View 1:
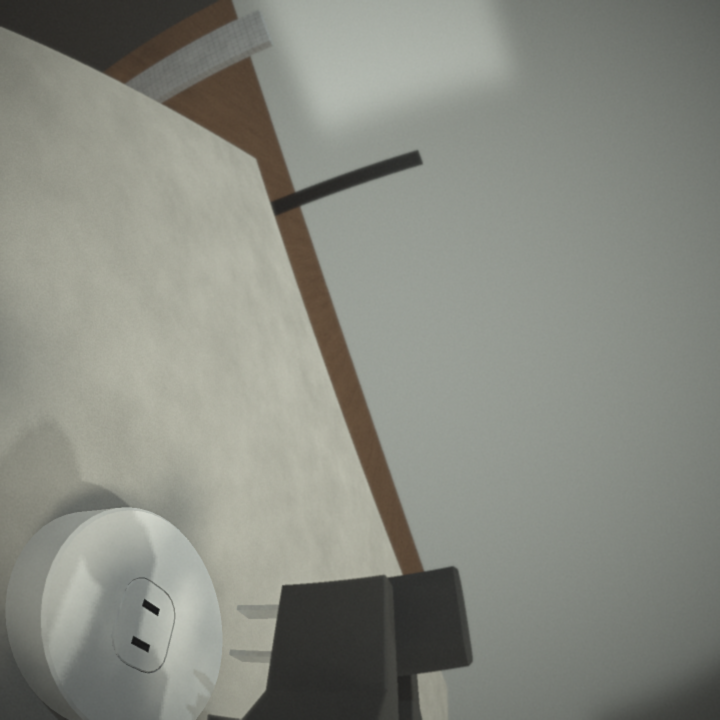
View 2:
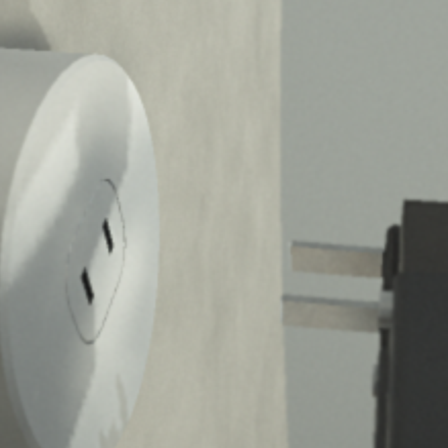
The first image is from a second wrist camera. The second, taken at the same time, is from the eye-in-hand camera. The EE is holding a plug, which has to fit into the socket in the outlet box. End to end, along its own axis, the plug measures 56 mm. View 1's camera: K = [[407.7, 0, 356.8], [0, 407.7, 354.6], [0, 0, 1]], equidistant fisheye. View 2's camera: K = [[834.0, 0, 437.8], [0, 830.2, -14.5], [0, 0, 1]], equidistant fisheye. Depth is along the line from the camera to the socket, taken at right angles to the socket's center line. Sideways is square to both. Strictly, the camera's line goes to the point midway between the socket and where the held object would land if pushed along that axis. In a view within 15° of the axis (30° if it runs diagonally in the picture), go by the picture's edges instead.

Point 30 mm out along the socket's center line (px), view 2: [265, 276]
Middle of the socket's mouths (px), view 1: [145, 625]
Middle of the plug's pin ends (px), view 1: [238, 633]
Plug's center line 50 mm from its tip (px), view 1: [438, 620]
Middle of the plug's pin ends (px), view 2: [285, 281]
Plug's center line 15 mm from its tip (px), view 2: [374, 289]
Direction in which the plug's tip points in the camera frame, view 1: [-0.96, 0.24, 0.16]

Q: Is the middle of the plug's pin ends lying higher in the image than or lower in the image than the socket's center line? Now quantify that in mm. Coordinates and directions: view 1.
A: Lower, 0.4 mm
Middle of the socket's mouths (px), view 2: [98, 260]
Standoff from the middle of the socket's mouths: 33.3 mm
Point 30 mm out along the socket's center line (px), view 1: [226, 631]
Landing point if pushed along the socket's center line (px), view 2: [98, 264]

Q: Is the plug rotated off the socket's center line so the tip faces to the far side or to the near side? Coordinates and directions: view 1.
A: Near side

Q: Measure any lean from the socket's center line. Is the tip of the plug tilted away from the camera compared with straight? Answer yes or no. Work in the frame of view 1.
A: no
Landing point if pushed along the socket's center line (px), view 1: [147, 627]
